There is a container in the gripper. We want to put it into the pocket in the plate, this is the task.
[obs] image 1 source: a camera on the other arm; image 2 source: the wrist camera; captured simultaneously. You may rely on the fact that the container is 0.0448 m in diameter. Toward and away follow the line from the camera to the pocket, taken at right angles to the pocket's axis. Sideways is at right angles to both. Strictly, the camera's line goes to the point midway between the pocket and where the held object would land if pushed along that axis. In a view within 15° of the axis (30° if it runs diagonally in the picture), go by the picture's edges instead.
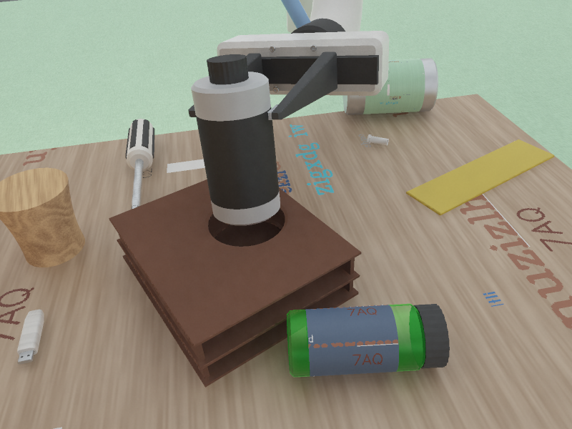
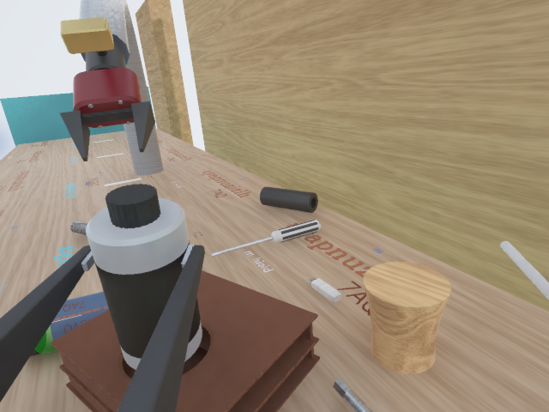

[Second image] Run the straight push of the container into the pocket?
No. Swing the container's tail end 9° farther from the camera, pivoting on its bottom. Then push it straight in.
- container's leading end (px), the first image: (247, 210)
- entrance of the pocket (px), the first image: (246, 219)
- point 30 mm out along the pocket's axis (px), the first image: (241, 182)
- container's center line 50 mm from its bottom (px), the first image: (237, 138)
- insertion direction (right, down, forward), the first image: [0.05, 0.79, 0.62]
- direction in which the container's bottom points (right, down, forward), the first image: [0.08, 0.87, 0.49]
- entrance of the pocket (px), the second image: (167, 347)
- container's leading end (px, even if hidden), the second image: (164, 341)
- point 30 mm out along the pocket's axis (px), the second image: (157, 305)
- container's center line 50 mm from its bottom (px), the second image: (149, 275)
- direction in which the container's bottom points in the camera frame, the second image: [0.00, 0.88, 0.47]
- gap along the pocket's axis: 6.2 mm
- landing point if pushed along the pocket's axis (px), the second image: (166, 350)
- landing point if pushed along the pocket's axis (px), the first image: (248, 217)
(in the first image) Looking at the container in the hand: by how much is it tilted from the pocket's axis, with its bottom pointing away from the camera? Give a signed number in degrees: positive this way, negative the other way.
-9
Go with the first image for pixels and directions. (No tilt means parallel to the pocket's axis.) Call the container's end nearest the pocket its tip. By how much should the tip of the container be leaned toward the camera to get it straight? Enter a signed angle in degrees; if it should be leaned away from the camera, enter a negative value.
-9°
